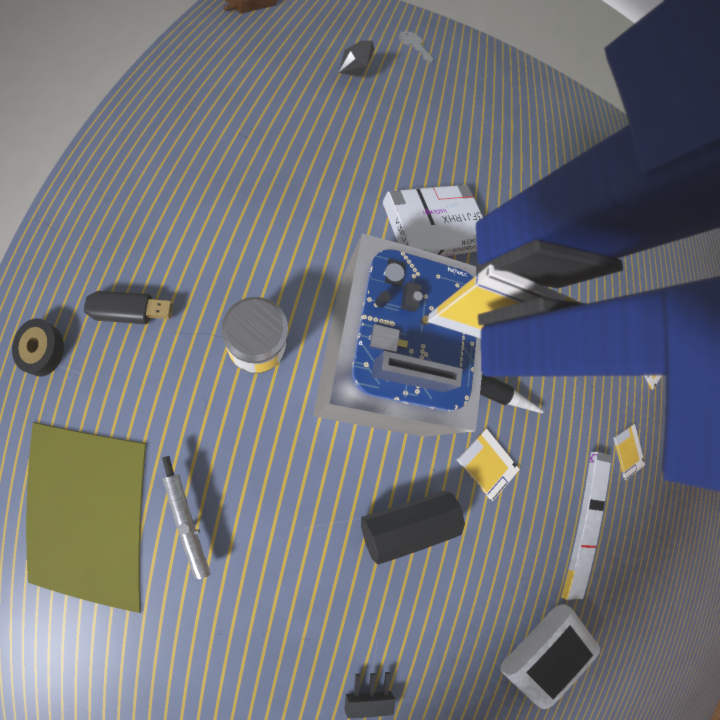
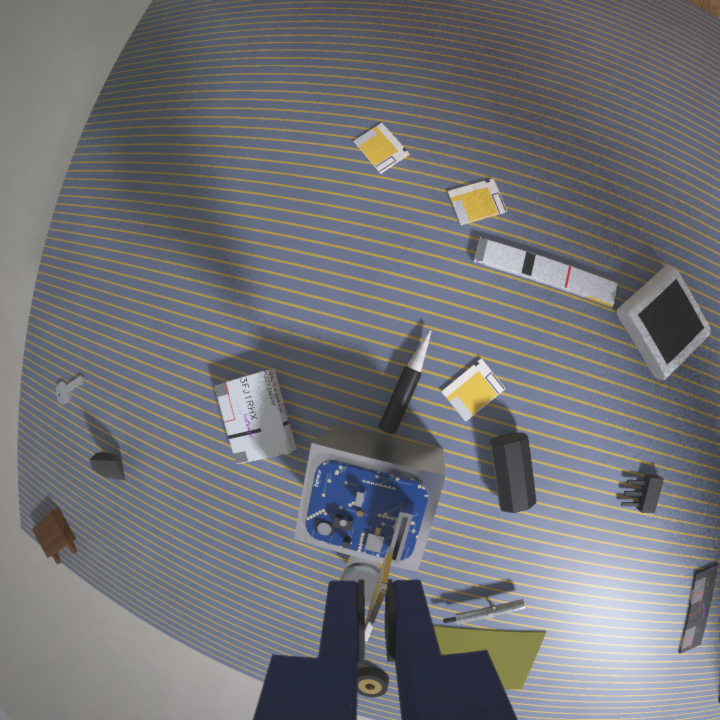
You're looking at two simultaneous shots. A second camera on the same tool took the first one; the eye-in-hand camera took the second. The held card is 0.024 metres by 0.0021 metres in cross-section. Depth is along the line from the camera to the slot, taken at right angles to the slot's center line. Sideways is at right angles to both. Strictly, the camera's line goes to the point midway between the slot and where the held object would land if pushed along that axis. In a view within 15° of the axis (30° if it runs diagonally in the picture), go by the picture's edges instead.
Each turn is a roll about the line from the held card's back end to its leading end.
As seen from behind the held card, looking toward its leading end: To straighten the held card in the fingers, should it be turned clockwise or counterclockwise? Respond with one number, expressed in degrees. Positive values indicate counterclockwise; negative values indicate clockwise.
14
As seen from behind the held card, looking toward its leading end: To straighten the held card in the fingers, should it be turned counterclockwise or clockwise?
Counterclockwise
